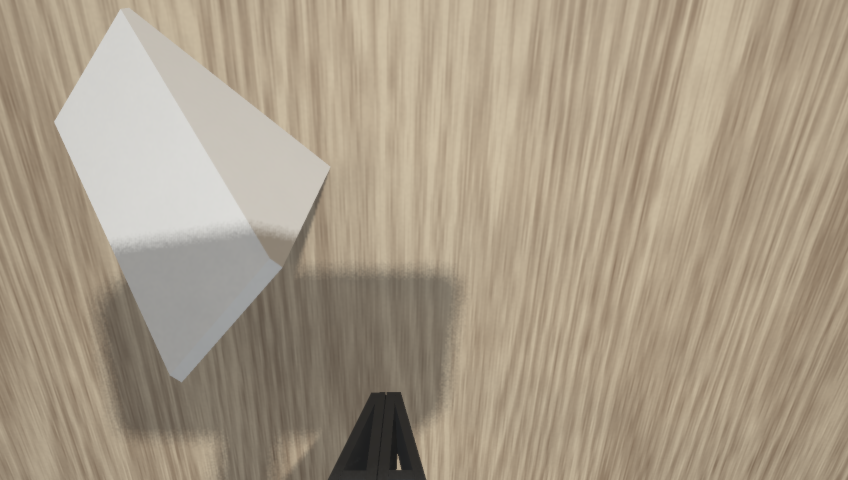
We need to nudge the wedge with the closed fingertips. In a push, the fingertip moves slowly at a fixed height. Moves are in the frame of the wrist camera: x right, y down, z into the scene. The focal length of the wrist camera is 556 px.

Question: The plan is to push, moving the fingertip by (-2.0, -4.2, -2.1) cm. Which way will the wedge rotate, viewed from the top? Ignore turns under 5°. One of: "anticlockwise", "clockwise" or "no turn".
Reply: anticlockwise

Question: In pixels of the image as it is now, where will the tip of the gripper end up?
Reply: (264, 215)

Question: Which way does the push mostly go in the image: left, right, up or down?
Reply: up
